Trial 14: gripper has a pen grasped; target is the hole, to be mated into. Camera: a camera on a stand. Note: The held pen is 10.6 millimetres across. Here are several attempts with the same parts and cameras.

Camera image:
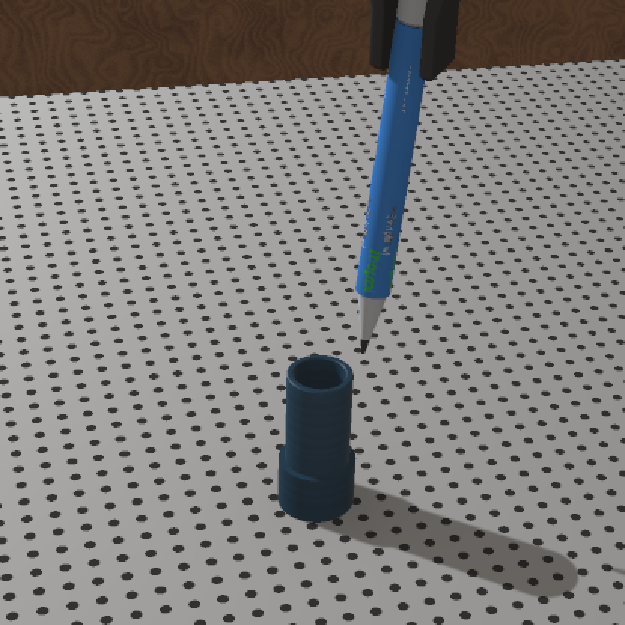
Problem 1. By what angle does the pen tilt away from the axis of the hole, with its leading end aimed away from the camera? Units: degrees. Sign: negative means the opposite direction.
-3

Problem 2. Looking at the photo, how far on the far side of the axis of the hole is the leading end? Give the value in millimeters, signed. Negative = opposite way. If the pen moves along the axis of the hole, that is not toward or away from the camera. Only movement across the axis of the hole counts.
+5.7

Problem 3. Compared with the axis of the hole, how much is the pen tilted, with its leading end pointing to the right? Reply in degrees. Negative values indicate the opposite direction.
-5
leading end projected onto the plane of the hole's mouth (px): x=362, y=364

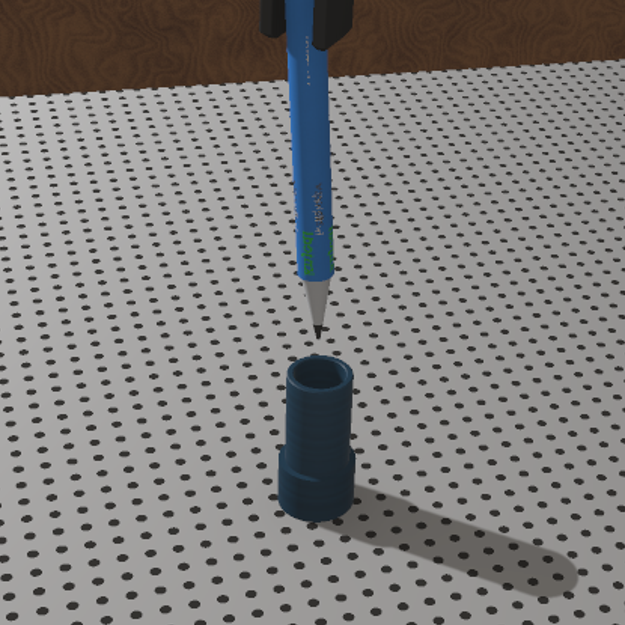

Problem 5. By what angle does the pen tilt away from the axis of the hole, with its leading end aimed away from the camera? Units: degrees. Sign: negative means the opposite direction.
-2

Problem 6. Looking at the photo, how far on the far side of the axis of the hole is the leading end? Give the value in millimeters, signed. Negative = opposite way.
-3.8

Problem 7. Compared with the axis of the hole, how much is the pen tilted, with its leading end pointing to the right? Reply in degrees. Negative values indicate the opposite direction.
+4
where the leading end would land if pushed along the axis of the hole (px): x=317, y=380

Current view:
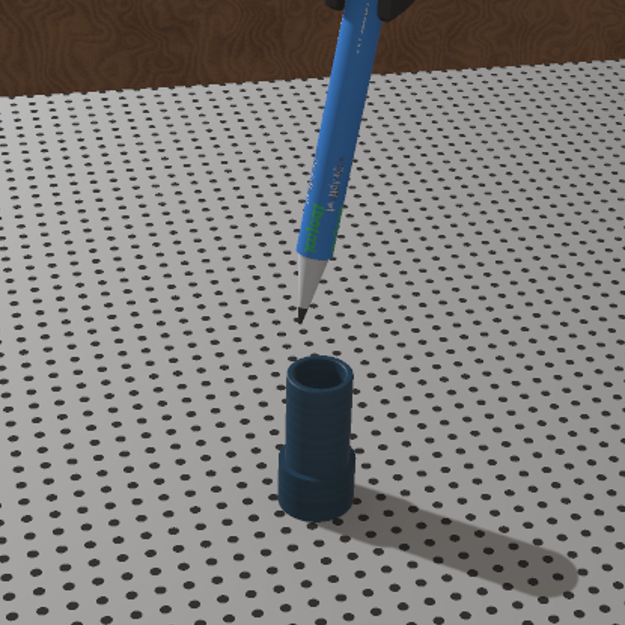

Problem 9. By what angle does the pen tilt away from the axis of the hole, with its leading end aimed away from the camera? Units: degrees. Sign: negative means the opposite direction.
-9

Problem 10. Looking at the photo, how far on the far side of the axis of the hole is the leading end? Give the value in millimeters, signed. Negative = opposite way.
-11.0

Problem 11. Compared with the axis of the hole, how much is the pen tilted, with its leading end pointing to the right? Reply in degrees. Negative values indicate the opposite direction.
-9
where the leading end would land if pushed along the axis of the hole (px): x=298, y=393

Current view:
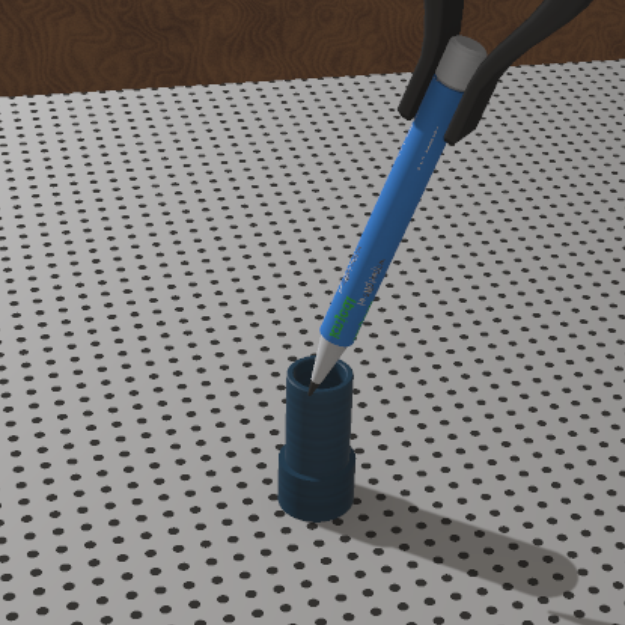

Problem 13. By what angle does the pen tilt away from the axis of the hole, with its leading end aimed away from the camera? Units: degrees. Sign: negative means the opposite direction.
-1

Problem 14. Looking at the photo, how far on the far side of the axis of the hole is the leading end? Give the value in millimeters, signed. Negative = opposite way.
-14.1

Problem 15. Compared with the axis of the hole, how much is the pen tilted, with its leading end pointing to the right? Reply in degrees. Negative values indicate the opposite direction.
-19
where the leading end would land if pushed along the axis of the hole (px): x=309, y=399

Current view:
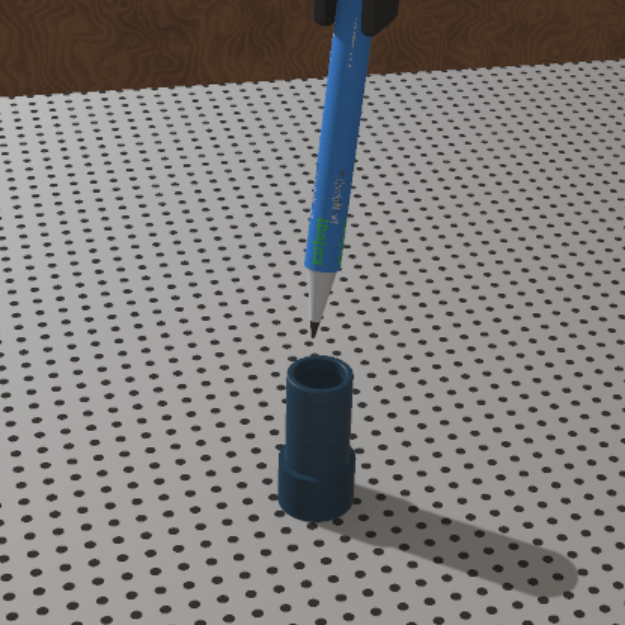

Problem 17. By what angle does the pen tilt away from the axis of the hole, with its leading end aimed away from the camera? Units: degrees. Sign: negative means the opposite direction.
-13

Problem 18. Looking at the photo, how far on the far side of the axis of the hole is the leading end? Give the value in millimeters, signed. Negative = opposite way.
-5.0

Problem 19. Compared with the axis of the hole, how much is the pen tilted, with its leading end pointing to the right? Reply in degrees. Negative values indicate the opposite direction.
-5
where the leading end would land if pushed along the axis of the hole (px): x=311, y=382

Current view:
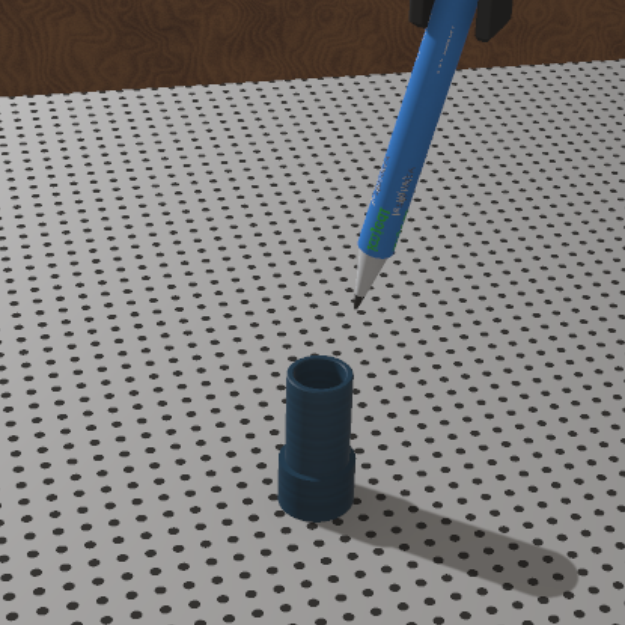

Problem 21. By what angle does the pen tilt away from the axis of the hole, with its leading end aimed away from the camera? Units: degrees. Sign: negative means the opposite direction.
+4

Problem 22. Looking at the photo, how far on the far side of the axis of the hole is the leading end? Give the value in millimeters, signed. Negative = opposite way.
-7.7

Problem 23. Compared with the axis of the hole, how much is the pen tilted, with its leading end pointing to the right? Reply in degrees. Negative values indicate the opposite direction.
-12
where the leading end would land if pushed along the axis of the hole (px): x=351, y=388

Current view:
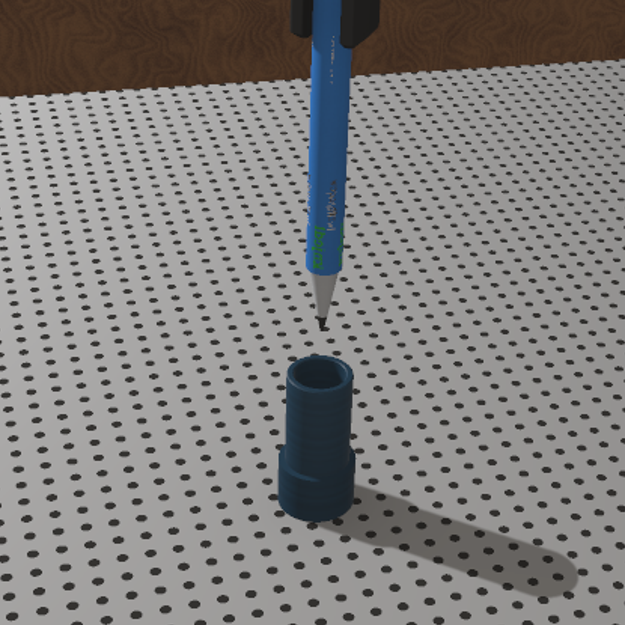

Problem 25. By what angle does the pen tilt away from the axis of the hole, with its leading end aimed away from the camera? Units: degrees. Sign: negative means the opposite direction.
0

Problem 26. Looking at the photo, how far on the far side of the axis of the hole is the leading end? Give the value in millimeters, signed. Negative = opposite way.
0.0

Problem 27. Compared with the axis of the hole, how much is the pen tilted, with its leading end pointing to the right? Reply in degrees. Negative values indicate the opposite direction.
0
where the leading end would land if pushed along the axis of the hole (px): x=320, y=373

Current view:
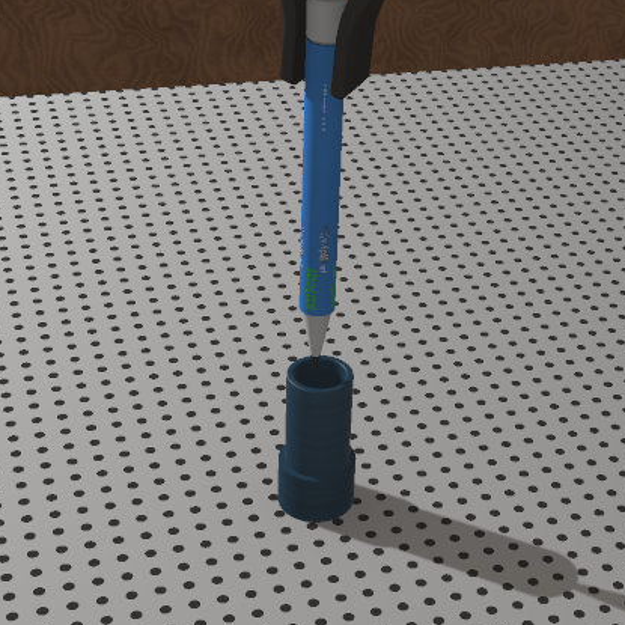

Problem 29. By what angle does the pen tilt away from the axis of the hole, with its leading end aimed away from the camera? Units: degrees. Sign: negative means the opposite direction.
0

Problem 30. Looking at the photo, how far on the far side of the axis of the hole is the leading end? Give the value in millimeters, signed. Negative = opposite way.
-0.3

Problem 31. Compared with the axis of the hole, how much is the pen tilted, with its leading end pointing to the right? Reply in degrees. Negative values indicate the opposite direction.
0
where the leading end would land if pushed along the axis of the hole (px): x=314, y=373
